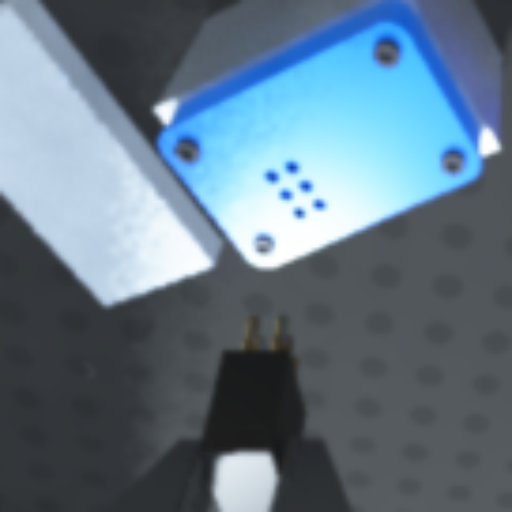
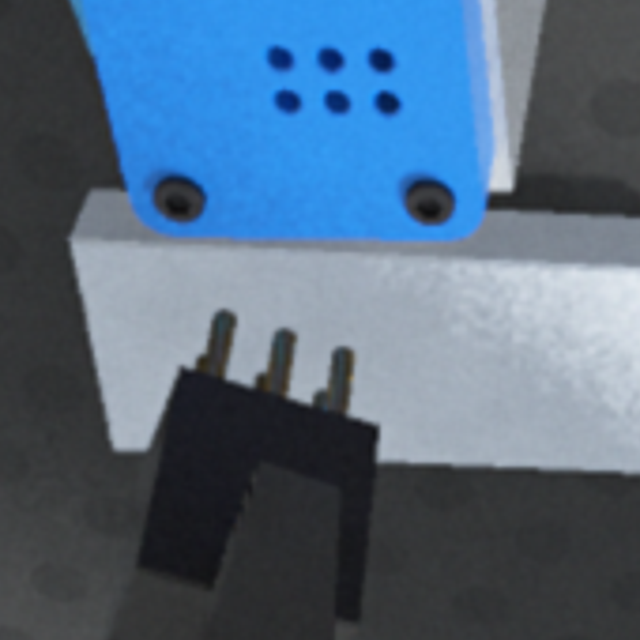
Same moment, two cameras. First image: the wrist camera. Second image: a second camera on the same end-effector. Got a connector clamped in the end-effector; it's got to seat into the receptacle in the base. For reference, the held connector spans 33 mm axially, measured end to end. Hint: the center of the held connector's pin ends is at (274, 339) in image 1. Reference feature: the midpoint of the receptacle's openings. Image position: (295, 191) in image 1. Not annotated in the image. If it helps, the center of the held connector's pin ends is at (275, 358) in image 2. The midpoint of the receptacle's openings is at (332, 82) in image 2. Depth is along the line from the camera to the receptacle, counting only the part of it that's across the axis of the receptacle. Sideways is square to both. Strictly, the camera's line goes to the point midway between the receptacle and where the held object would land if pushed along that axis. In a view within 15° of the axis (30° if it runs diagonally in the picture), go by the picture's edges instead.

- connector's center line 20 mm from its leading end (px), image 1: (258, 422)
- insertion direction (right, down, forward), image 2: [-0.02, -0.67, 0.74]
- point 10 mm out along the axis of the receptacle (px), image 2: (316, 136)
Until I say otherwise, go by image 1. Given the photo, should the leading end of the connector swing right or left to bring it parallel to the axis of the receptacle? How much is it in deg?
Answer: 3 degrees right
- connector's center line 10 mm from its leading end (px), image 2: (262, 436)
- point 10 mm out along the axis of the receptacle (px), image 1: (287, 216)
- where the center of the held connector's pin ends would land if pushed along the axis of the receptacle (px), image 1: (315, 198)
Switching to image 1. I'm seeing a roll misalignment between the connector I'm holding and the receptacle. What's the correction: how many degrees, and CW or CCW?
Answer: 26° CCW
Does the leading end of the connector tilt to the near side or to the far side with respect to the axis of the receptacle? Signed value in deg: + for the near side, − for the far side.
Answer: 3
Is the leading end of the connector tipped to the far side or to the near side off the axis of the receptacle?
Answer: near side
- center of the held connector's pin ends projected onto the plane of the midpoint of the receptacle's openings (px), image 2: (361, 59)
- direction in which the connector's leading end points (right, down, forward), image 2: [-0.10, -0.67, 0.74]
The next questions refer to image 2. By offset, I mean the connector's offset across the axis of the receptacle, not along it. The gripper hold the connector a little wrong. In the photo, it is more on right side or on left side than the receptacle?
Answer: Right side
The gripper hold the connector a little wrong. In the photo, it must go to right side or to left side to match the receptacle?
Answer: Left side
